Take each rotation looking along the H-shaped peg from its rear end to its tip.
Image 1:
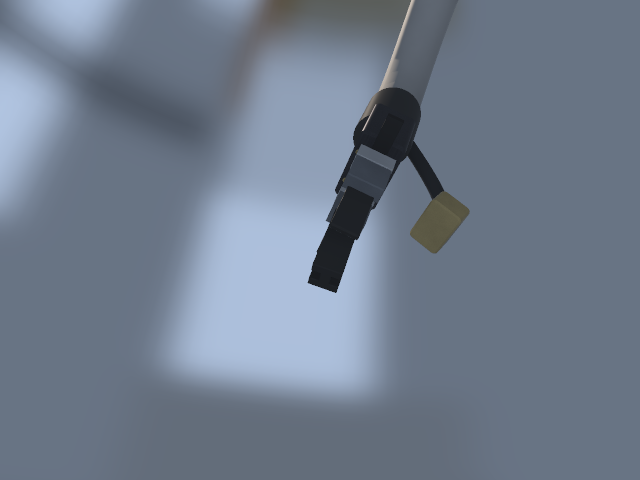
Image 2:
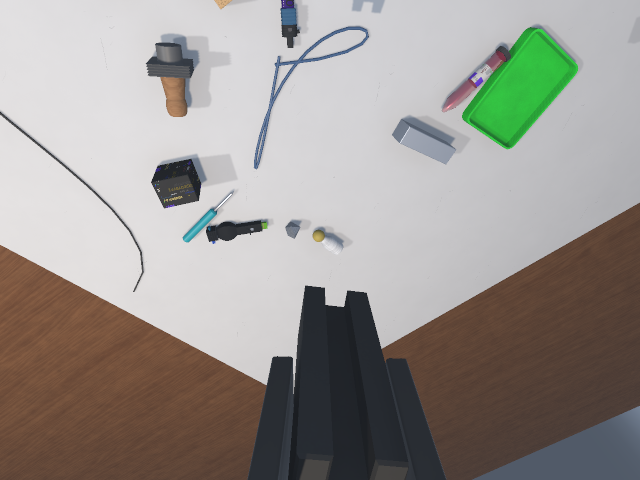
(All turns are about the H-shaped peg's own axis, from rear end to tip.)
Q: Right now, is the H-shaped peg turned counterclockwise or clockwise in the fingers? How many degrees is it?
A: Clockwise, 7°
